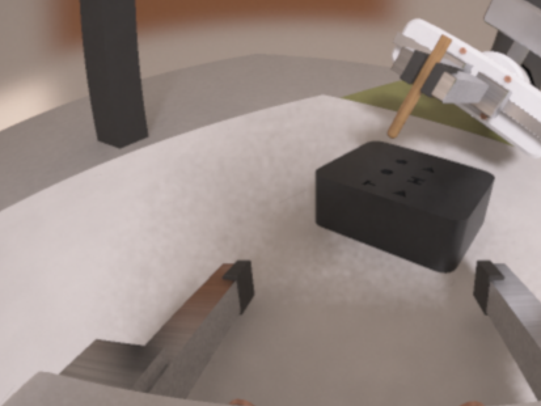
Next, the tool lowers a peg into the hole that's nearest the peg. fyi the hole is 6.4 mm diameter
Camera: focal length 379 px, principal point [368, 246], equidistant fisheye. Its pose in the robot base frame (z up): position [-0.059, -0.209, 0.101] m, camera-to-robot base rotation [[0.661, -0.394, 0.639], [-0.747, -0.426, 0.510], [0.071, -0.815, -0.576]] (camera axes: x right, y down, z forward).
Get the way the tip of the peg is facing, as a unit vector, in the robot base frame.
[-0.20, 0.31, -0.93]
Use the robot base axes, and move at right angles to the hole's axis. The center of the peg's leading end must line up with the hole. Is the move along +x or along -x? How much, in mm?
0.4 mm +x
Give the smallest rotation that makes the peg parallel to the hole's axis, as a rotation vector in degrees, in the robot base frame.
[-18, -12, 0]
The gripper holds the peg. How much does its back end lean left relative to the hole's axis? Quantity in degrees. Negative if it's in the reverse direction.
-22
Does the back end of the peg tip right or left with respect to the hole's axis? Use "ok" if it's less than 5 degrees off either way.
right
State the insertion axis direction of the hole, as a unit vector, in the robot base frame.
[0.00, 0.00, -1.00]
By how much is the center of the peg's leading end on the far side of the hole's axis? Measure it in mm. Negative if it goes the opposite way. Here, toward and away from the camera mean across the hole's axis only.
-0.4
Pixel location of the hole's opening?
[386, 171]
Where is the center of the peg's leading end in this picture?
[390, 137]
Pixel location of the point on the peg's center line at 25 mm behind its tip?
[415, 91]
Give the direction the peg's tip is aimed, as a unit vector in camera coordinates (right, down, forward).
[-0.43, 0.70, 0.57]
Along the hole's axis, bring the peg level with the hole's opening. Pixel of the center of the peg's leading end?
[386, 172]
